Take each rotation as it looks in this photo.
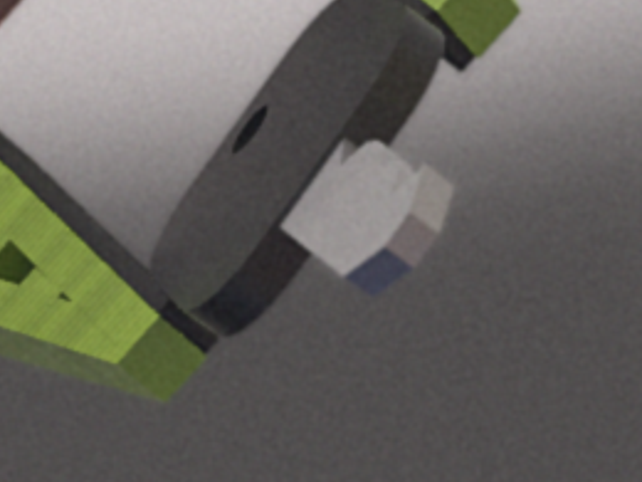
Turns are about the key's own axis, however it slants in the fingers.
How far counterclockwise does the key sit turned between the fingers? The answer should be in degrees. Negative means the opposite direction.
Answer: 7
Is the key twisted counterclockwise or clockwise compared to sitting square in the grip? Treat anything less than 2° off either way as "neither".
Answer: Counterclockwise
